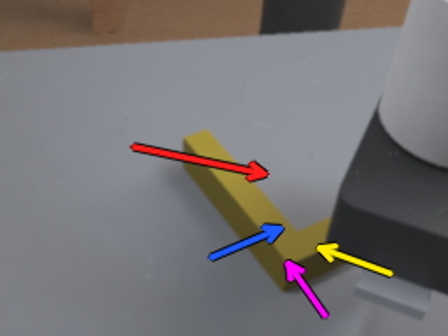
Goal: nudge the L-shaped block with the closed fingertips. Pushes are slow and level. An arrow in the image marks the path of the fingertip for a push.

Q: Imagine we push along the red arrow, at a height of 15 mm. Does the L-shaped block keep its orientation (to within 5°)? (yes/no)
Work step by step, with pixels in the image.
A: The push goes from (134, 146) to (264, 174).
In the image, it goes mostly right.
The center of mass is at (258, 213). Projected to the push's height, it's at (259, 207).
The push's line passes above the center of mass.
Pushing right, above the center of mass, turns it clockwise.
Answer: no
